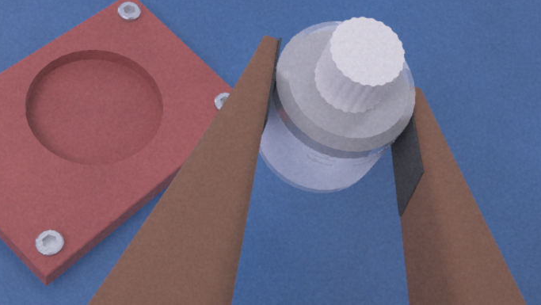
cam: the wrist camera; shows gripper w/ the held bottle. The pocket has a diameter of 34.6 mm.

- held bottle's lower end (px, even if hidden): (314, 135)
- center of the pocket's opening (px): (96, 105)
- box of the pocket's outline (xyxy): [25, 49, 162, 165]
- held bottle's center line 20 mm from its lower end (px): (337, 99)
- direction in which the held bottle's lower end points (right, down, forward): [-0.26, 0.43, 0.87]
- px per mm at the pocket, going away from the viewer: 3.4
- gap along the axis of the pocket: 32.6 mm
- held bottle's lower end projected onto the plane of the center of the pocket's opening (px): (281, 192)
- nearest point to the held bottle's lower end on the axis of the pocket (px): (101, 34)
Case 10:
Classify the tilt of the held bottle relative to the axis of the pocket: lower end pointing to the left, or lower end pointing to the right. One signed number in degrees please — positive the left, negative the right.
-1
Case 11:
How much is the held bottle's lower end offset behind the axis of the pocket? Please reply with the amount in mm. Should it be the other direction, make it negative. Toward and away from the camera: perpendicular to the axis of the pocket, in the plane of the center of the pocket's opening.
-9.3
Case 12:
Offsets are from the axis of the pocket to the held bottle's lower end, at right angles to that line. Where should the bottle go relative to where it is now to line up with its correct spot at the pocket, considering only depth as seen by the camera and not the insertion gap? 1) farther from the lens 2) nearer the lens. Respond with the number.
1
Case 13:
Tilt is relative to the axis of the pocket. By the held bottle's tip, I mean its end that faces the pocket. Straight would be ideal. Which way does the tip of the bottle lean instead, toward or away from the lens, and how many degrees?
Away from the lens, 5°
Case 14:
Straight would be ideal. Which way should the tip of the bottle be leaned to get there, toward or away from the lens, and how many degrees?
Toward the lens, 5°
